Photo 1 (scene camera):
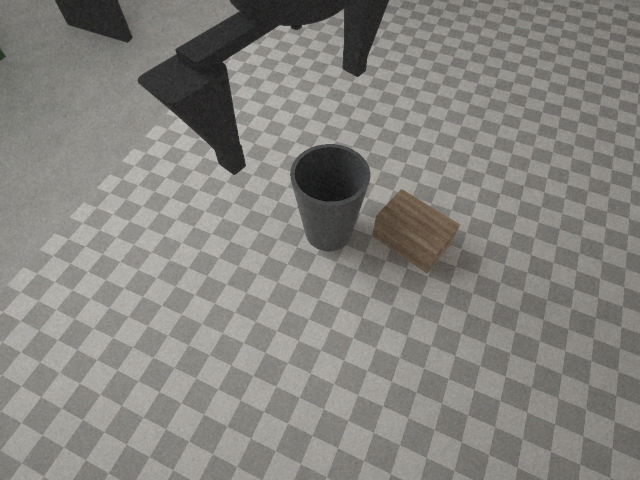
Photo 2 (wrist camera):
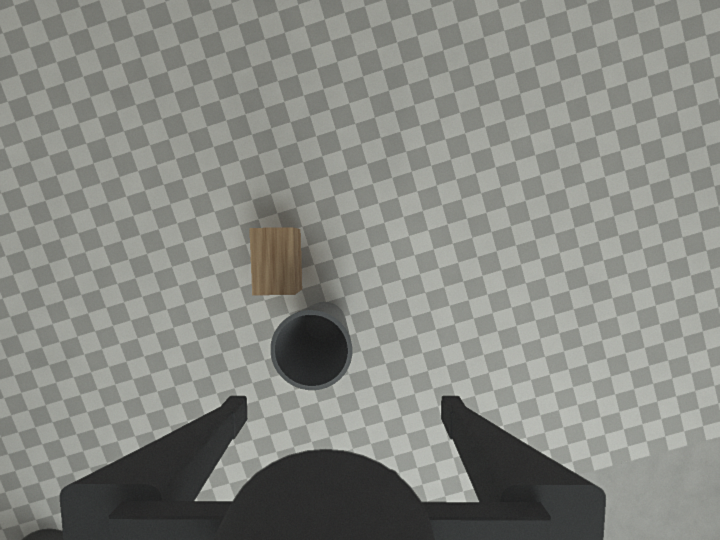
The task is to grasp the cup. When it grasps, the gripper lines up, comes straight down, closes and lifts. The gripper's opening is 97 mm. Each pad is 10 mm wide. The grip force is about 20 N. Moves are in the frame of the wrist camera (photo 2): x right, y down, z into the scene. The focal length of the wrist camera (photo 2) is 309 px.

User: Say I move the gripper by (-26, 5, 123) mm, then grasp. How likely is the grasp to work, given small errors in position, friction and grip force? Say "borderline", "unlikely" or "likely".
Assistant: borderline

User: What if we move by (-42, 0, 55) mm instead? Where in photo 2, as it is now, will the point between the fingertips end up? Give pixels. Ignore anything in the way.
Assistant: (286, 371)

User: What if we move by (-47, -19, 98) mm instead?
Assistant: (293, 331)
